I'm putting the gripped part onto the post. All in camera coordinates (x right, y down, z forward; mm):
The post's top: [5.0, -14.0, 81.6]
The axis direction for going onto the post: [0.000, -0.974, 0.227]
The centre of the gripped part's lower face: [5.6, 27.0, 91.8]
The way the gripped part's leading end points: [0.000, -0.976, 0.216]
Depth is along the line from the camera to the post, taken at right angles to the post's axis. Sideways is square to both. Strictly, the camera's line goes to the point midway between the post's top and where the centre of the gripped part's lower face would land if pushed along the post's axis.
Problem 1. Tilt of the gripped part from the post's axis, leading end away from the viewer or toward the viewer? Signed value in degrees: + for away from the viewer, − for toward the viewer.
-1
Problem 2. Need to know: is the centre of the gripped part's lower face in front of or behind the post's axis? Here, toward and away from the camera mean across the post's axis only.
Behind
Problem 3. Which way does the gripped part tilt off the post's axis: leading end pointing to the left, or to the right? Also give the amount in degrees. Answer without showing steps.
0 degrees
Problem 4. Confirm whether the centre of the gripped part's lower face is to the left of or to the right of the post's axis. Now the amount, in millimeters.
0.6 mm left
